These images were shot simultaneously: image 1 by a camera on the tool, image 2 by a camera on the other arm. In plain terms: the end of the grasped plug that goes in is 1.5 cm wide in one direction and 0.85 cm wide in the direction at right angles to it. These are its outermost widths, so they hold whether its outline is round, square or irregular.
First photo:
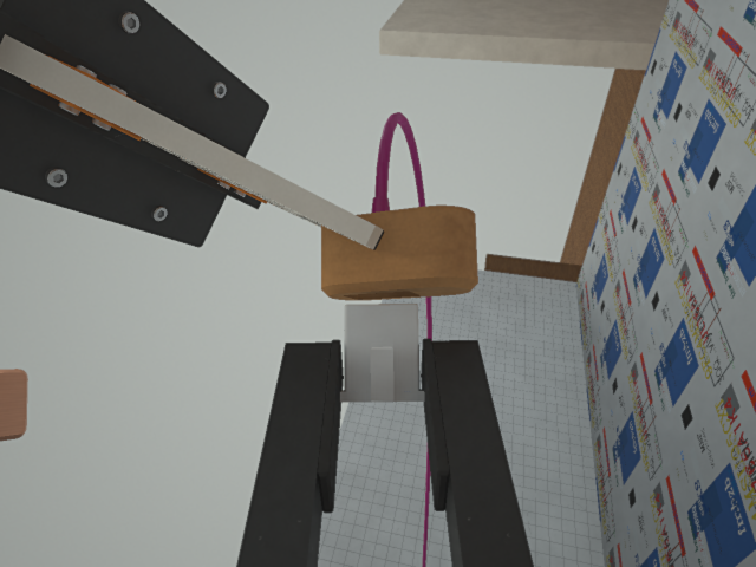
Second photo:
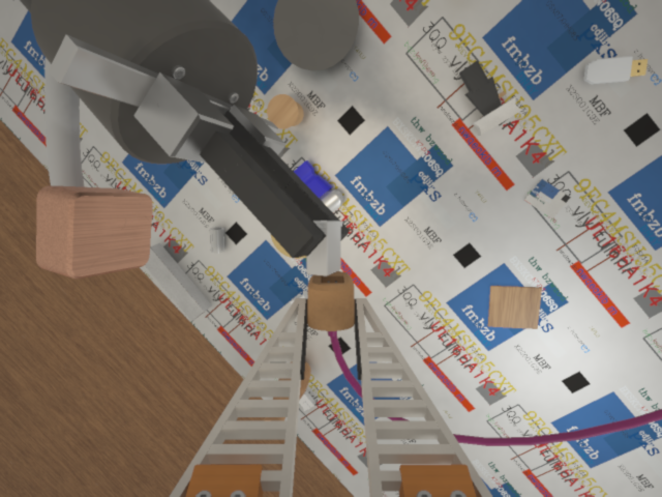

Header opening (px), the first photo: (381, 295)
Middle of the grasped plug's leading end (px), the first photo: (381, 305)
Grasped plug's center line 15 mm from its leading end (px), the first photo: (382, 378)
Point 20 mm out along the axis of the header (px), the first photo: (383, 389)
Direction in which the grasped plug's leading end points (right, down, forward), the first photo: [-0.01, -0.99, 0.16]
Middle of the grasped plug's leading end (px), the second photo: (324, 272)
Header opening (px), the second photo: (332, 279)
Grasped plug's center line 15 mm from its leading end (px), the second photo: (324, 233)
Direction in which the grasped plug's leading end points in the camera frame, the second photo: [0.00, 0.99, 0.11]
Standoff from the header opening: 3 mm
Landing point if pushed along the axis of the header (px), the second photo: (324, 278)
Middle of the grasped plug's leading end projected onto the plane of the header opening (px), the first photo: (381, 293)
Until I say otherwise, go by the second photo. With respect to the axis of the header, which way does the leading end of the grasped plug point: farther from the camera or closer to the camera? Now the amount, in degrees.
0 deg
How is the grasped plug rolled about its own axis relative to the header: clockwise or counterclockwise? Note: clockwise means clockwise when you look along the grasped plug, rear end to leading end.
Clockwise
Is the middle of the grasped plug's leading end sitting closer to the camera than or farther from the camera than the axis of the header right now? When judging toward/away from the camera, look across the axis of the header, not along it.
Farther
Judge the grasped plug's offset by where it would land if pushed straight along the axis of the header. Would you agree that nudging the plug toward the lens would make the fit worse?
No
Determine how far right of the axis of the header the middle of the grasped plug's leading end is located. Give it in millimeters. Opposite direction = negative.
-3
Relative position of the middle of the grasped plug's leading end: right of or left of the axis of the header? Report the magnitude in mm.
Left, 3 mm
